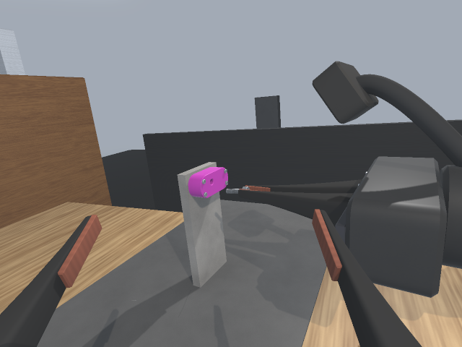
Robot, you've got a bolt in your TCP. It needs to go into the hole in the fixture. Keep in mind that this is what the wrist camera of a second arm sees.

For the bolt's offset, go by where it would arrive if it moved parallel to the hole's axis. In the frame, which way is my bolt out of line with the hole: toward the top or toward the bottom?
bottom
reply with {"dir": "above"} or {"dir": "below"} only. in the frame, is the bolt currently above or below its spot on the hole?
{"dir": "below"}
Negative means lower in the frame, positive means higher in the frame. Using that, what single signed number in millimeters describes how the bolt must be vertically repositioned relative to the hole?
+8.4 mm
